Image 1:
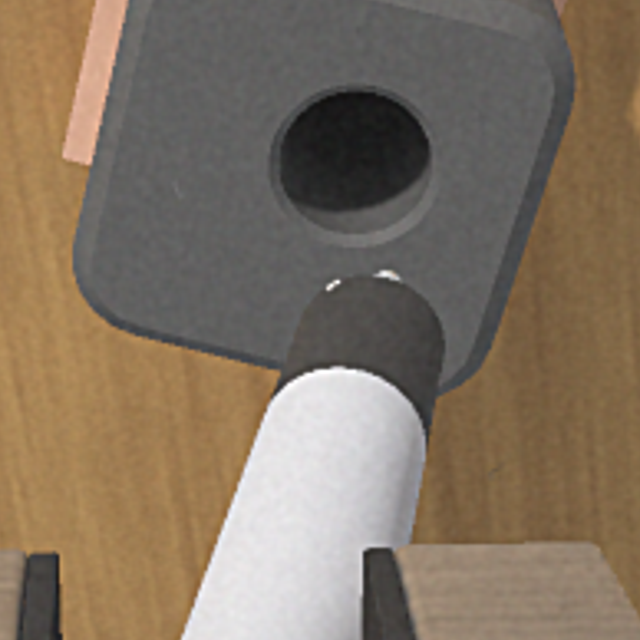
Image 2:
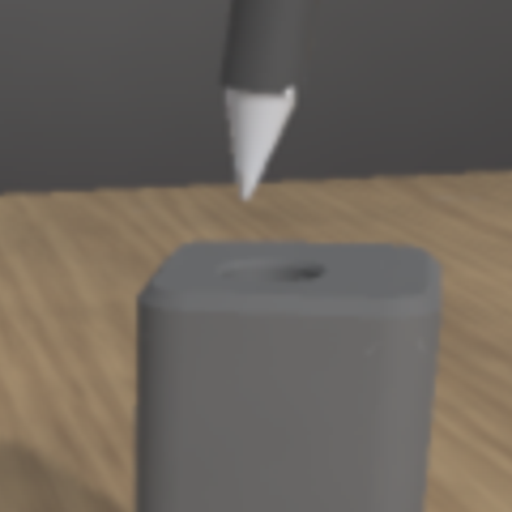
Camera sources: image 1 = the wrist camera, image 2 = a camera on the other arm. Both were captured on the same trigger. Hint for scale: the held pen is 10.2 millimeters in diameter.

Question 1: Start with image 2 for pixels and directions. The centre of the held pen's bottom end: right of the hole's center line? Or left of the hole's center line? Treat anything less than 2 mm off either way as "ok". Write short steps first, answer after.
Leading end at [244, 198], hole at [270, 269]
Gap along the axis ≈ 7.7 mm
Pushed straight in, it lands at [241, 260]
Its miss has a component of 29.0 px left
Scale that way ≈ 8.23 px/mm
Offset = 29.0 / 8.23 = 3.5 mm
Final answer: left
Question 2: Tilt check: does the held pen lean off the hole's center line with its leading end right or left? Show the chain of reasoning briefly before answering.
Leading end at [244, 198]
20 mm back along its center line: [270, 28]
If it were straight, that would be at [251, 27]
The difference has a component of 19.9 px right
At about 8.61 px/mm, that's 19.9 / 8.61 = 2.3 mm
Its rear end leans asin(2.3 / 20) = 7° that way, so its leading end points left
Final answer: left
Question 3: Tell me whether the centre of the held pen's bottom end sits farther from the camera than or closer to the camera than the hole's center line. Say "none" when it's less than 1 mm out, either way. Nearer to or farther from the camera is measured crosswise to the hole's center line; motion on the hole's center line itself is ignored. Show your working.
Image 2: leading end at [244, 198], hole at [270, 269]
Image 1: leading end at [389, 276], hole at [355, 167]
Let g be the gap along the axis, d the offset away from image 2's camera, and s the offset to the right in image 2
s ≈ -3.5 mm
In image 2 it looks 8.6 mm out along the axis: 0.98 g + 0.21 d = 8.6
In image 1 it looks 8.2 mm out along the axis: 0.34 g + 0.93 d - 0.15 s = 8.2
Solving: g = 7.6 mm, d = 5.5 mm
Final answer: farther
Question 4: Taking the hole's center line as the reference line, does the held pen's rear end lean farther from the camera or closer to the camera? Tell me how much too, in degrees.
1 deg closer
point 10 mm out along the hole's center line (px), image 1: [354, 214]
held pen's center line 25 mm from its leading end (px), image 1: [350, 416]
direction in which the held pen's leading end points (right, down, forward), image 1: [0.23, -0.36, 0.90]
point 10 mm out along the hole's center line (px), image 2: [274, 186]
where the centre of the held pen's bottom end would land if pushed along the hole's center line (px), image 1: [387, 237]
